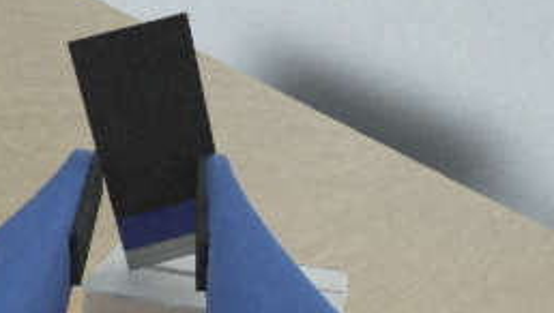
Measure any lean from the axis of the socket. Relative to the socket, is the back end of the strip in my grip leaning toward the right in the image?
No
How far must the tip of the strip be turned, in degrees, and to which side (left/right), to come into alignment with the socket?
16 degrees, left
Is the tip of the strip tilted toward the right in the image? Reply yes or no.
yes
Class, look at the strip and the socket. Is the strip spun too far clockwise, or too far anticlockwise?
anticlockwise
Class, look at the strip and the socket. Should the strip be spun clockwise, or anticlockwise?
clockwise
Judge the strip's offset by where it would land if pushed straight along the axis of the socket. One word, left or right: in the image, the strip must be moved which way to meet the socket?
right
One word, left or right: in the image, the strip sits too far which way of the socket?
left
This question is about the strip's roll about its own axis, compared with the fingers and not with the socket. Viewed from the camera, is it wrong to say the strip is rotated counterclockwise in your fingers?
No
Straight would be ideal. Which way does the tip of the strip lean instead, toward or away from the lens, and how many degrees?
Away from the lens, 8°
